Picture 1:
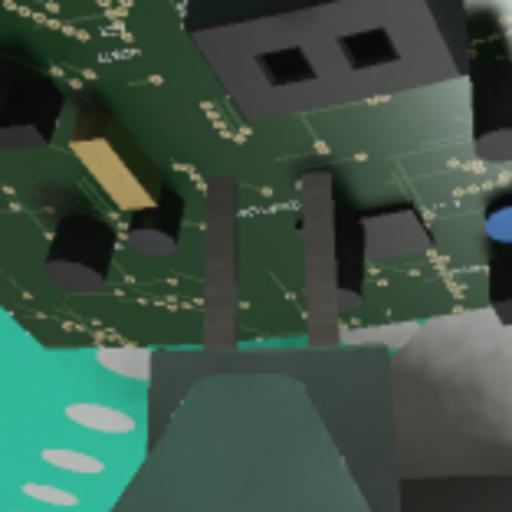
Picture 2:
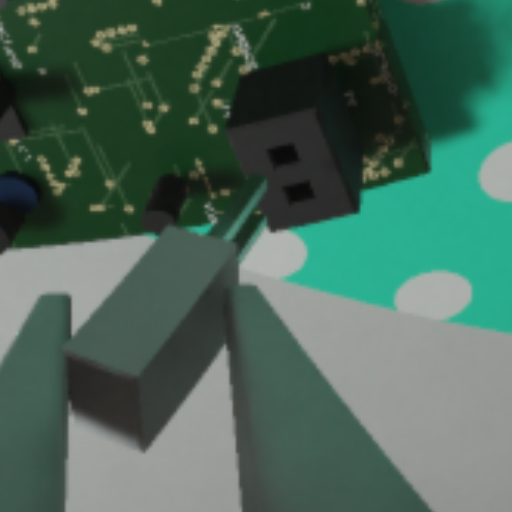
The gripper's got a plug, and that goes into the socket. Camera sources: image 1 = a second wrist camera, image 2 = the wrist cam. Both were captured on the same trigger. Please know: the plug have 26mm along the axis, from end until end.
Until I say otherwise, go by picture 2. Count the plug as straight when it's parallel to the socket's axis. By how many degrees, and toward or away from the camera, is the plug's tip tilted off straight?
8 degrees, toward the camera.
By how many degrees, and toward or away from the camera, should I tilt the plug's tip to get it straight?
8 degrees, away from the camera.
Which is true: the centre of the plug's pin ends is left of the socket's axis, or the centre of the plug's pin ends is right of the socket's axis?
left
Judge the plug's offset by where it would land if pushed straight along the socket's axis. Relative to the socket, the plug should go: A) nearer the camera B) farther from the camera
B
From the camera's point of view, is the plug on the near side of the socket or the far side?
The near side.
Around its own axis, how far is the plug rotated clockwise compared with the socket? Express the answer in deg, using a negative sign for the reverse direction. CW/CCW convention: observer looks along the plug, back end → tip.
+19
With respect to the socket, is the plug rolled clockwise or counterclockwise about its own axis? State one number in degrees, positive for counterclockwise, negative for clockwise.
-19
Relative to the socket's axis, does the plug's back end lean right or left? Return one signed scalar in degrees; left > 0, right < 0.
+16
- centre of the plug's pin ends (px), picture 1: x=269, y=179
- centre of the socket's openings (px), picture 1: x=326, y=58
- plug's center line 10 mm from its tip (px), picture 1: x=272, y=351
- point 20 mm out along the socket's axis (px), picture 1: x=297, y=357
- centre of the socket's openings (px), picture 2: x=292, y=175
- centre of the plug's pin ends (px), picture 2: x=259, y=199
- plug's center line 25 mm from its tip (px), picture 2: x=111, y=394
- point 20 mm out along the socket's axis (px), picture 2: x=265, y=311
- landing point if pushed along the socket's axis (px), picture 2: x=269, y=154
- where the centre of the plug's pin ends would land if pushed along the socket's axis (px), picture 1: x=282, y=82
